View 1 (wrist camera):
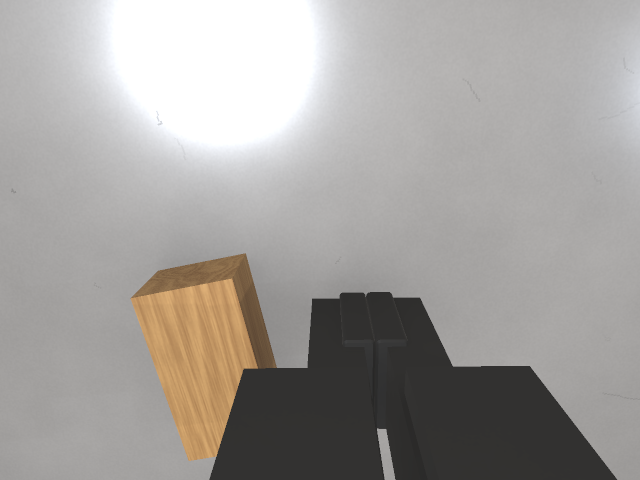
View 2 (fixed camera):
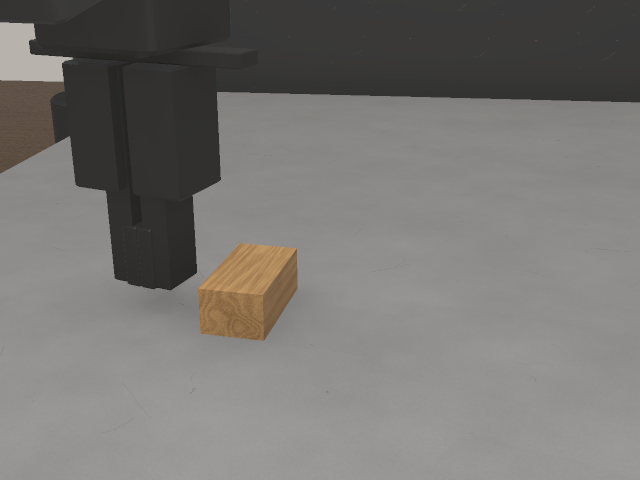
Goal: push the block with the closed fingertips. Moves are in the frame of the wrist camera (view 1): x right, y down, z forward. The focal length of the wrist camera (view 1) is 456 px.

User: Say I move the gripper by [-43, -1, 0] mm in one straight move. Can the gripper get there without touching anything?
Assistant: No.
